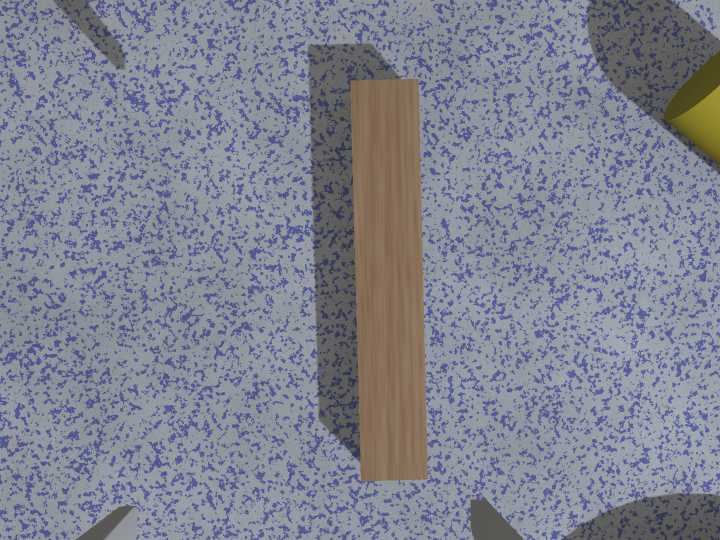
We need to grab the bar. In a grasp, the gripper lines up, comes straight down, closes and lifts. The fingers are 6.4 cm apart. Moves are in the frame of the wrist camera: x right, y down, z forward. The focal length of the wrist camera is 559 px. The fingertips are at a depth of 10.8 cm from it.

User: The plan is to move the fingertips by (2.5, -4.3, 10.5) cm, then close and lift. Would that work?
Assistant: Yes.

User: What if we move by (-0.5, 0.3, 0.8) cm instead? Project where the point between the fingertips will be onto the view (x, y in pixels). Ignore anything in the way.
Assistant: (285, 512)

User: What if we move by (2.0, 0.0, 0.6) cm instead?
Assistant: (404, 504)

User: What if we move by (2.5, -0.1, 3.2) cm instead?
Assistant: (416, 455)

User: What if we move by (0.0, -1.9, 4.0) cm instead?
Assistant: (319, 377)

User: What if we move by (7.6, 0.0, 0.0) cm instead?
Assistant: (700, 517)

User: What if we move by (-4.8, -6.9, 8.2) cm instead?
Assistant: (187, 208)
